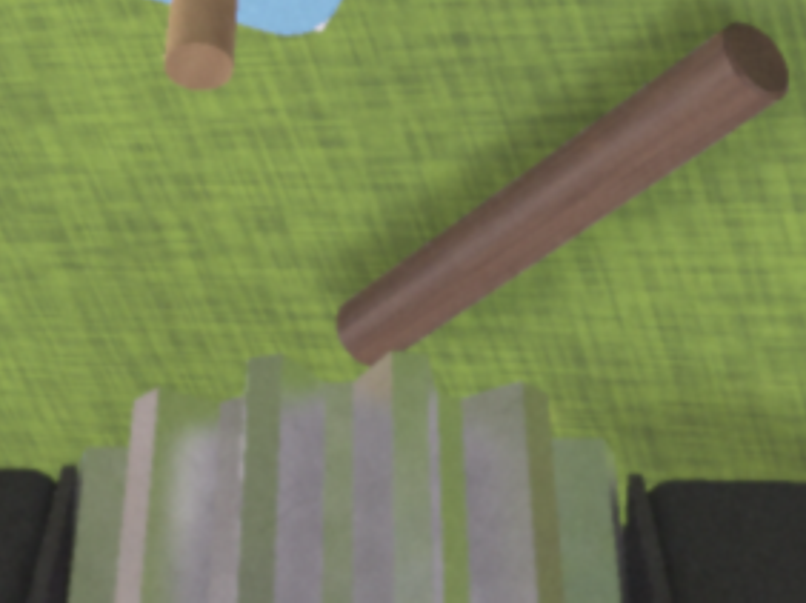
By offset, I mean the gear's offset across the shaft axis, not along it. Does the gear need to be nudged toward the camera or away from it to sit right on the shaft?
Toward it
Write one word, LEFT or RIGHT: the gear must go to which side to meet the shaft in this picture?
LEFT
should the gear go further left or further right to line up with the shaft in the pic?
further left
